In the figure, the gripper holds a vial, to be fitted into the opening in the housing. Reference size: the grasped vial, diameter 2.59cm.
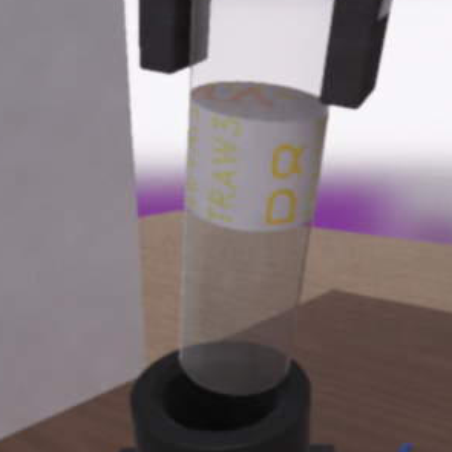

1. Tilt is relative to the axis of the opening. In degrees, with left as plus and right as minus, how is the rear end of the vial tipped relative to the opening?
-6°
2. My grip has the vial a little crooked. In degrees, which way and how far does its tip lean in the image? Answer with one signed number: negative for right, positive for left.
6°
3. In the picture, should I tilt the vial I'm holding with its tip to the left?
No
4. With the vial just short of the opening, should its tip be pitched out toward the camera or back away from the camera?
Out toward the camera
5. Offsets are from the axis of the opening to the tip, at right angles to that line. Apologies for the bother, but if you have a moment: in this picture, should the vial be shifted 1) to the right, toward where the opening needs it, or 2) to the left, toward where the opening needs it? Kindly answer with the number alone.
2
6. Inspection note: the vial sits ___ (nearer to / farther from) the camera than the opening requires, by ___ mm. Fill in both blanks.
Farther from, 1.7 mm
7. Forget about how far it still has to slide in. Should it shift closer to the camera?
Yes
